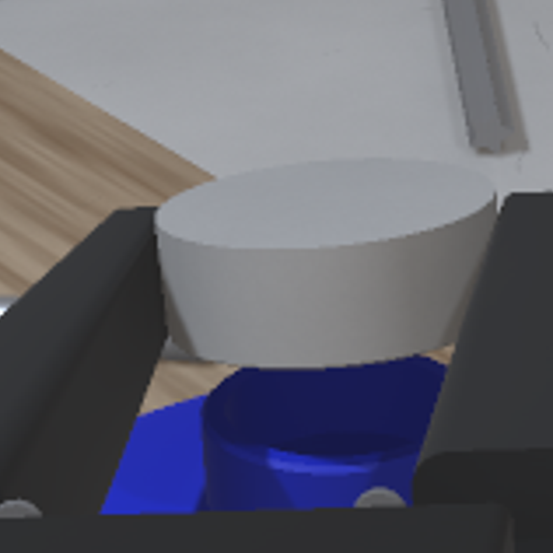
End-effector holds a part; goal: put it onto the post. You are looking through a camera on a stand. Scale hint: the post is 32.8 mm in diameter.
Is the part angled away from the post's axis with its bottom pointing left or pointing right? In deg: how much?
Right, 2.8°
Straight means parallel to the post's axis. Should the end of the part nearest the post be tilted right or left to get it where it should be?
left
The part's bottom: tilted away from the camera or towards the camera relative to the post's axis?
Towards
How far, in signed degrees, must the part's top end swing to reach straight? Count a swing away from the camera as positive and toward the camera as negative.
-8.9°
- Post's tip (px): [340, 404]
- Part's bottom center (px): [336, 319]
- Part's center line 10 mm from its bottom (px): [328, 233]
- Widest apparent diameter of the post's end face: 269 px
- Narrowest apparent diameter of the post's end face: 119 px
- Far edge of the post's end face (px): [338, 345]
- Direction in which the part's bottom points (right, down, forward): [0.07, 0.90, 0.42]
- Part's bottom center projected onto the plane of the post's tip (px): [340, 404]
